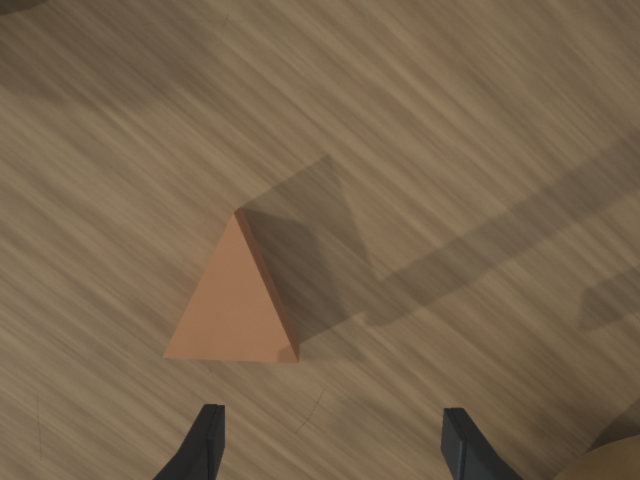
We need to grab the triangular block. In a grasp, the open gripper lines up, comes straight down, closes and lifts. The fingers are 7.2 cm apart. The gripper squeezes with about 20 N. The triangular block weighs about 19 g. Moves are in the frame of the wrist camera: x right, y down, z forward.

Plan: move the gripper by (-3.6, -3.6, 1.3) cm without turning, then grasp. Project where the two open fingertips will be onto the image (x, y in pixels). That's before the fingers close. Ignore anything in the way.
(130, 311) and (332, 315)

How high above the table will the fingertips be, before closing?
1.0 cm

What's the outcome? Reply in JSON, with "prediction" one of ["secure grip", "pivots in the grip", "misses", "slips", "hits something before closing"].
{"prediction": "secure grip"}
